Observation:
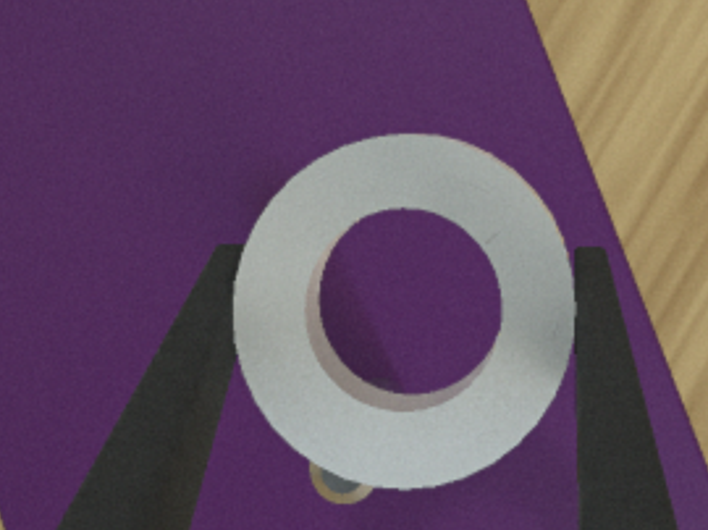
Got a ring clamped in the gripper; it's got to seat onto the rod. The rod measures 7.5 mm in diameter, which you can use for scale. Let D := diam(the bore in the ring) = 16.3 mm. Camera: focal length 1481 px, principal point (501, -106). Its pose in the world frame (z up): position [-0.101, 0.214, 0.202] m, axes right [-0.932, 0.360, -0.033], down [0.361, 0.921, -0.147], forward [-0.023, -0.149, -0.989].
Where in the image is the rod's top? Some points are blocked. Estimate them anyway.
(342, 470)
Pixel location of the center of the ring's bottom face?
(411, 297)
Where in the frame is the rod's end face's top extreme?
(343, 447)
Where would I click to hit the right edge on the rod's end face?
(364, 470)
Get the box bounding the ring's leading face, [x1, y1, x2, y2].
[251, 133, 573, 466]
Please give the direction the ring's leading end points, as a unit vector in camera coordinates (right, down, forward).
[0.04, 0.14, 0.99]
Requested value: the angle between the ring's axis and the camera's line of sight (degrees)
9°
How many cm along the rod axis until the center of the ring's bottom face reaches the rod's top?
Unclear from nearly end-on: about 2.40 to 4.20 cm. A side view would settle it.
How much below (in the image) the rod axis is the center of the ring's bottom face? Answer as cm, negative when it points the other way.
-2.16
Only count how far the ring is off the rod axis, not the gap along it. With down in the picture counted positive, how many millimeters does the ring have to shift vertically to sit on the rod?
21.6 mm
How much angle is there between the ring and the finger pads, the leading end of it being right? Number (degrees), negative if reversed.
0
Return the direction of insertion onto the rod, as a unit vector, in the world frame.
[0.00, 0.00, -1.00]
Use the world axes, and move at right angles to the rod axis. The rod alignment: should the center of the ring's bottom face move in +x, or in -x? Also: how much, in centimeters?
+x, 1.72 cm
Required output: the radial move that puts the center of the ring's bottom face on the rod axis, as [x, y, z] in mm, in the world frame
[17.2, 16.5, 0.0]
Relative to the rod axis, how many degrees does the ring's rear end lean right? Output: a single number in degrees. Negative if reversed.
0
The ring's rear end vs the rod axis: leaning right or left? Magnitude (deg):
0°
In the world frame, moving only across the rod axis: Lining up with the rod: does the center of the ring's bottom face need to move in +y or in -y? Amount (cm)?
+y, 1.65 cm
